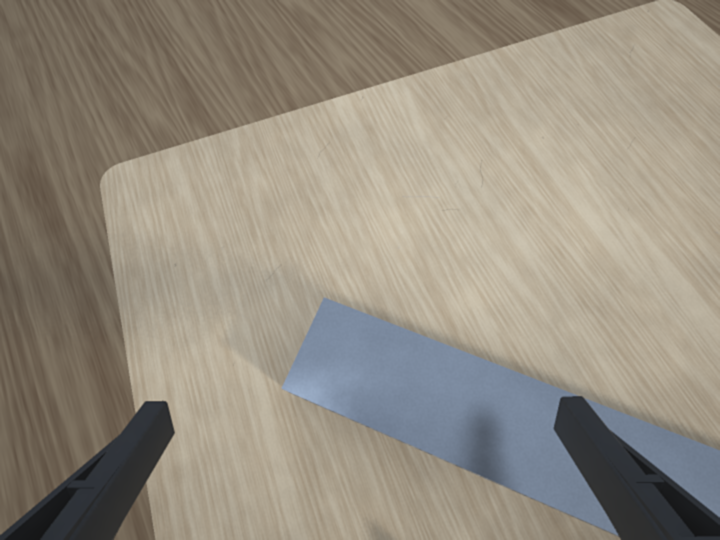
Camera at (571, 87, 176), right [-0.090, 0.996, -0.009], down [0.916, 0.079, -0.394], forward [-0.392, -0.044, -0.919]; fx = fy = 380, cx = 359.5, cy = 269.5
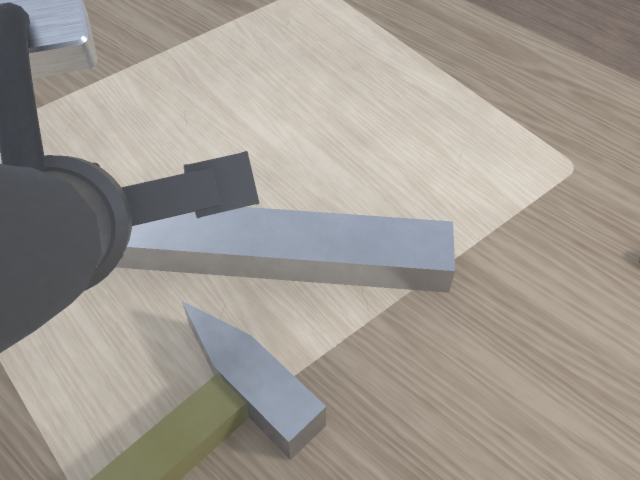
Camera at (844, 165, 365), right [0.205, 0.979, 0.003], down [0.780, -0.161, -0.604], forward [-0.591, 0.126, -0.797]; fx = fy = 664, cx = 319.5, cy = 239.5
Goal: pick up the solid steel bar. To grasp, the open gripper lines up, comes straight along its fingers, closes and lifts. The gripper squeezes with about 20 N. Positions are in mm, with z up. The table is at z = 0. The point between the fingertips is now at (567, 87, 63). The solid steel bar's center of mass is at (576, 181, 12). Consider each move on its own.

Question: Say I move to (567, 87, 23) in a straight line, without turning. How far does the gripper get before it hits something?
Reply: About 34 mm

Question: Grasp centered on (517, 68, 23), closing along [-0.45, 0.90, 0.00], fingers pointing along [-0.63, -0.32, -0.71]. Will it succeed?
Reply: No

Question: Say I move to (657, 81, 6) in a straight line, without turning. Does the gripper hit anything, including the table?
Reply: Yes.
